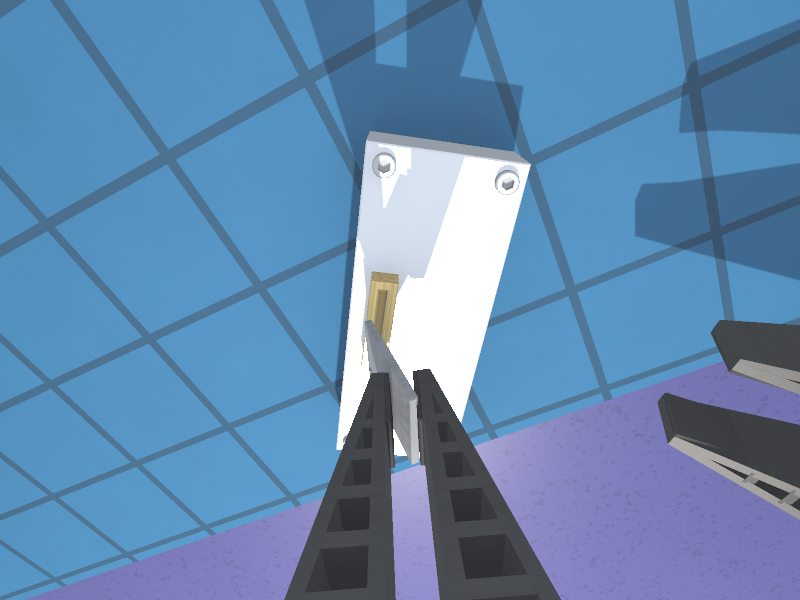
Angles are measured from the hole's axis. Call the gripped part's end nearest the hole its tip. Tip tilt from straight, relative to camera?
4° toward the camera.

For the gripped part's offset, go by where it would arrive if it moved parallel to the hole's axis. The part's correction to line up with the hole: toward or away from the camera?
Toward

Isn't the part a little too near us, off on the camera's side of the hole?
No

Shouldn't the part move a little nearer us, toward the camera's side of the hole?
Yes

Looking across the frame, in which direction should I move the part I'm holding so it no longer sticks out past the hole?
To the right.

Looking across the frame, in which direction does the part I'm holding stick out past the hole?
To the left.

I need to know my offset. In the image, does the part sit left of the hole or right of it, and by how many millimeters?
Left of it, 1.9 mm

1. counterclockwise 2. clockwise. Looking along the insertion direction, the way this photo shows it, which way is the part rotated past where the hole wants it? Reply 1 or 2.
1

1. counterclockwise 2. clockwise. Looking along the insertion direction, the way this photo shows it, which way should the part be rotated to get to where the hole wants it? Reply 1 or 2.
2

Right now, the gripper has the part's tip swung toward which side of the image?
Left
